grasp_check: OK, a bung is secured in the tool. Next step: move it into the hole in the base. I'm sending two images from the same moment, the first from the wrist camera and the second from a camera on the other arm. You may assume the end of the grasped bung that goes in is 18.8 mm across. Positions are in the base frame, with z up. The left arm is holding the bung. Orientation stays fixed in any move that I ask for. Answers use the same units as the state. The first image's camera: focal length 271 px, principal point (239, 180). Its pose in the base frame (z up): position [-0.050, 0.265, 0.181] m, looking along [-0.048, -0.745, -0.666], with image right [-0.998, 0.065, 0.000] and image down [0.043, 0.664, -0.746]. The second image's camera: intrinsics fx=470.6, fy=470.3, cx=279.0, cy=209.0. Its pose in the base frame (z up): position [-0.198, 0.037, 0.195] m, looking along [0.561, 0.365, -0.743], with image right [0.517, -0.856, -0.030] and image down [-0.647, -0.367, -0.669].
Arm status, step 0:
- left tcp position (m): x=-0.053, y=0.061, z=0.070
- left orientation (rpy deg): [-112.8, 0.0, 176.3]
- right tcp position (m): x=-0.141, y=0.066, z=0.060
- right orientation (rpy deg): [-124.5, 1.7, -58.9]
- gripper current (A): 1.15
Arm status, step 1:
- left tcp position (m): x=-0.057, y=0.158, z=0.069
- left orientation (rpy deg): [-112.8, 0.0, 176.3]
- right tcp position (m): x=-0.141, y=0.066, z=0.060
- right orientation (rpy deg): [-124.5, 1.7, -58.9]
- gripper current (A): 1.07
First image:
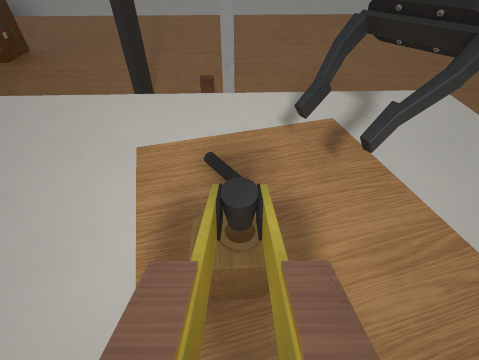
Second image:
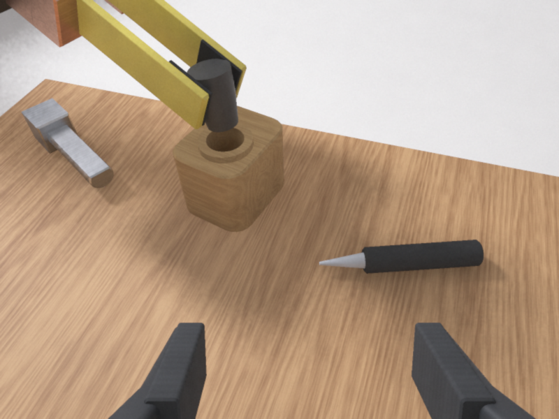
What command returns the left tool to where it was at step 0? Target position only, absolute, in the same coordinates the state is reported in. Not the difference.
x=-0.053, y=0.061, z=0.070
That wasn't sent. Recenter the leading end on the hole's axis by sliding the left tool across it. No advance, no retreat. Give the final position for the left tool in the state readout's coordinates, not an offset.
x=-0.057, y=0.158, z=0.069
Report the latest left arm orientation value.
[-112.8, 0.0, 176.3]
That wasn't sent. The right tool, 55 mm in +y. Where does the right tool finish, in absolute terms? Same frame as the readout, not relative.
x=-0.141, y=0.121, z=0.060
